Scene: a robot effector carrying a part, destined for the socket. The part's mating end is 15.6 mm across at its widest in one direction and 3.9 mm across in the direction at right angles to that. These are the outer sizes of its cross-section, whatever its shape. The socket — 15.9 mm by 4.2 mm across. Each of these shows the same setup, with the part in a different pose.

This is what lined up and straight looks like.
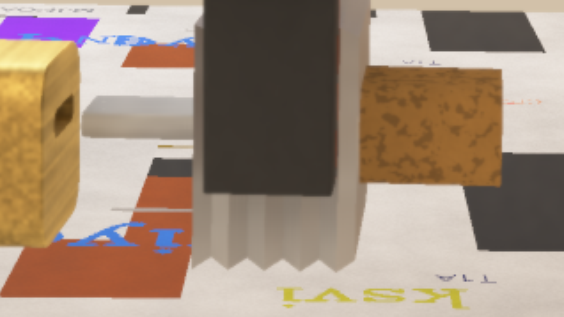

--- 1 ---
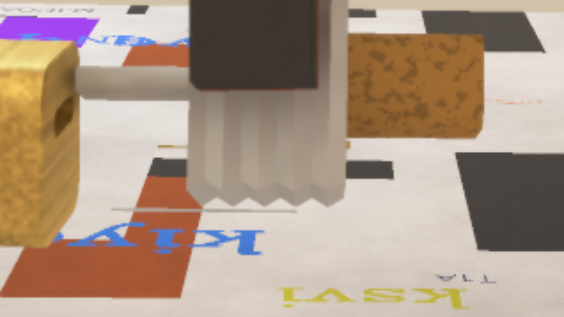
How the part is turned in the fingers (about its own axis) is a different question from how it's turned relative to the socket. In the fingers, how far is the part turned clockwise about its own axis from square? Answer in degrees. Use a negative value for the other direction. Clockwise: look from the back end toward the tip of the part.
-2
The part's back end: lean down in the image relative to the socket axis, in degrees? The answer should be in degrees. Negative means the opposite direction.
-1
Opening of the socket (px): (64, 115)
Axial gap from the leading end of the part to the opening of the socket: 0.6 mm

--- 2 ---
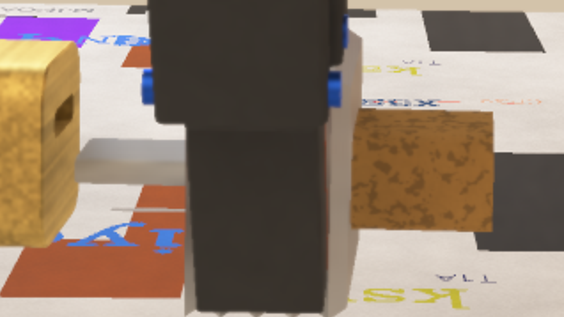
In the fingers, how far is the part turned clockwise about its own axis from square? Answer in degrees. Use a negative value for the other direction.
18
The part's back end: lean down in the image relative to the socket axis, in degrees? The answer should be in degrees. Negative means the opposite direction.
0
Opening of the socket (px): (64, 115)
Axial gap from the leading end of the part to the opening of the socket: 2.7 mm

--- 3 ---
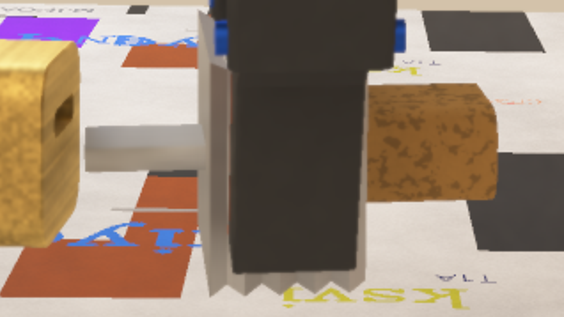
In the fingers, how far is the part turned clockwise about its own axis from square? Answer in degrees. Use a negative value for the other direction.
13
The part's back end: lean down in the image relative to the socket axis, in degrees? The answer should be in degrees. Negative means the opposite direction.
-3
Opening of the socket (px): (64, 115)
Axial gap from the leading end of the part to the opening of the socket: 2.3 mm
